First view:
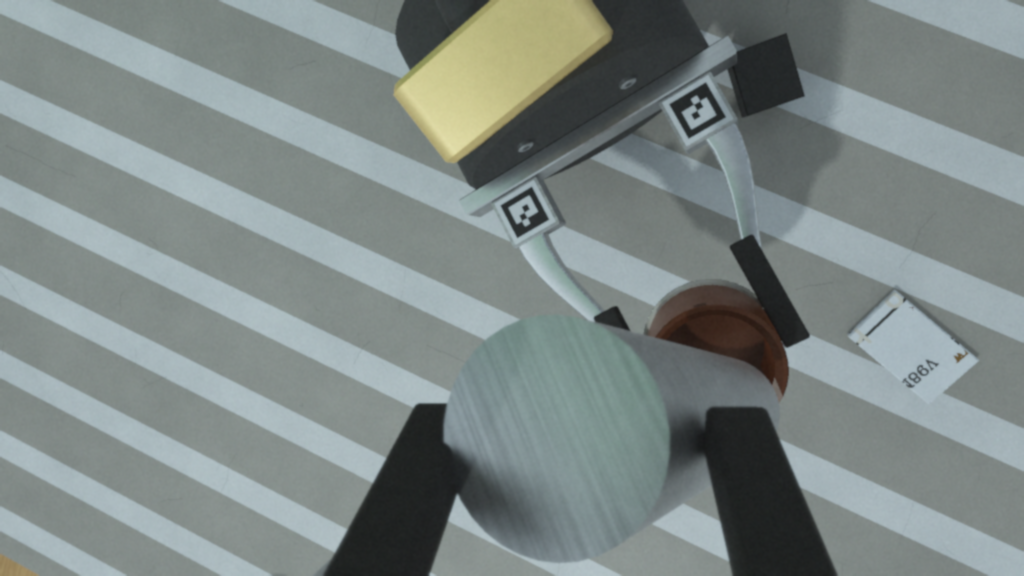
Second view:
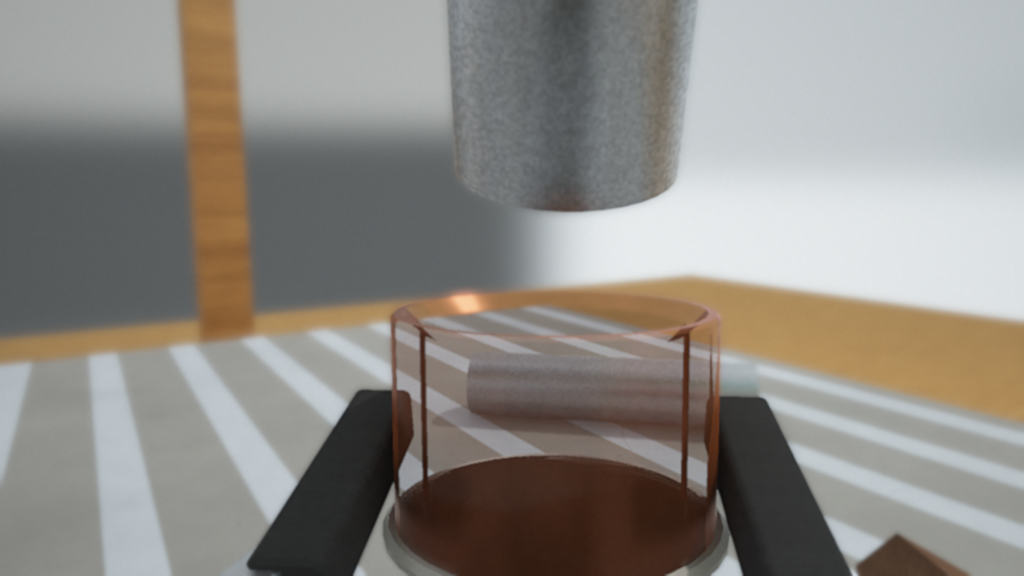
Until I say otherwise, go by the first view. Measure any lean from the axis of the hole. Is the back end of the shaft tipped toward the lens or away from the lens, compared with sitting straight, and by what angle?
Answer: Toward the lens, 23°
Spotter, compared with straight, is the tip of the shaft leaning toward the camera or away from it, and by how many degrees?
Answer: Away from the camera, 23°
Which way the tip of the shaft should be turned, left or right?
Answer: It should be turned to the left.
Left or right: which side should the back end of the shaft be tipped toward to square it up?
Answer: Right
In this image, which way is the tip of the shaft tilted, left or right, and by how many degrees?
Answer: Right, 9 degrees
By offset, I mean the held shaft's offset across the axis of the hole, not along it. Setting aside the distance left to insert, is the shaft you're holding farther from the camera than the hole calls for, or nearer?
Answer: Farther
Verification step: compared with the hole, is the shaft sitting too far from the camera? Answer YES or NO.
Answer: YES
